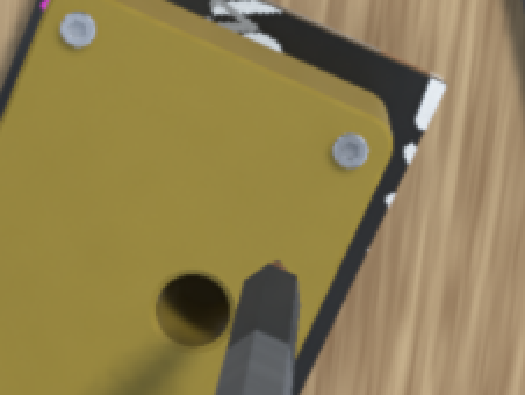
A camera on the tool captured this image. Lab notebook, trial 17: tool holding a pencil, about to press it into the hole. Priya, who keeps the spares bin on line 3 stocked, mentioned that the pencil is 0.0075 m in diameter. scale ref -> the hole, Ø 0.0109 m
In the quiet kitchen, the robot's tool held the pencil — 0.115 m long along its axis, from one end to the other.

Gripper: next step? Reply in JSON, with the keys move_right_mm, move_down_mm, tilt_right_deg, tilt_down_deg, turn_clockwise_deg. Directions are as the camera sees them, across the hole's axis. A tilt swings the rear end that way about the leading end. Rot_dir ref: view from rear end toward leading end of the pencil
{"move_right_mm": -12.8, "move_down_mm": 11.3, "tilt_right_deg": 0, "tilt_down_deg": 0, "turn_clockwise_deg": 0}
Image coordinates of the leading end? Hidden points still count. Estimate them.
(277, 262)
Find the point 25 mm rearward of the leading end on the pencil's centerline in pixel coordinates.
(269, 308)
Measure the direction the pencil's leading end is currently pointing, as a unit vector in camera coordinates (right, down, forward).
[0.08, -0.26, 0.96]
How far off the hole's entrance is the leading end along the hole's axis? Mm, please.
Can't tell exactly from nearly end-on: about 15 to 40 mm. A side view would settle it.
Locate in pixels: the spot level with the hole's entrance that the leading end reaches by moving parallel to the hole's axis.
(282, 235)
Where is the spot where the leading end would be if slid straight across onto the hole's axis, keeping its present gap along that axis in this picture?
(180, 344)
